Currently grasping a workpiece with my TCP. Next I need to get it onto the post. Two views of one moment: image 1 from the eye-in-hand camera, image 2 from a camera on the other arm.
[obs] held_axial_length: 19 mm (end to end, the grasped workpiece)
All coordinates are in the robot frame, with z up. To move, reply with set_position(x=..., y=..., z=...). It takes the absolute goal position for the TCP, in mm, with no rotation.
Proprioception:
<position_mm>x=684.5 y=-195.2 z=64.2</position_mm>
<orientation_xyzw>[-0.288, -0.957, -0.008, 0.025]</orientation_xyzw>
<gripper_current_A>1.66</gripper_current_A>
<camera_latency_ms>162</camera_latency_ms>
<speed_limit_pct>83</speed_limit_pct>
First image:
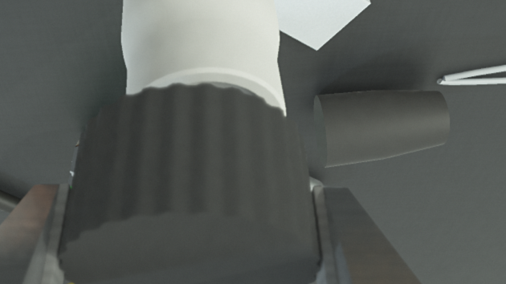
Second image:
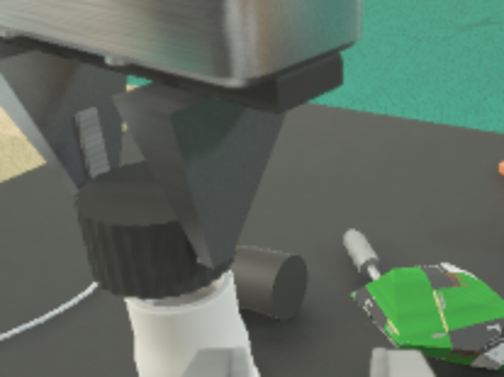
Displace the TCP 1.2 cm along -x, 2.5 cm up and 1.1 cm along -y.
set_position(x=672.5, y=-206.2, z=89.2)
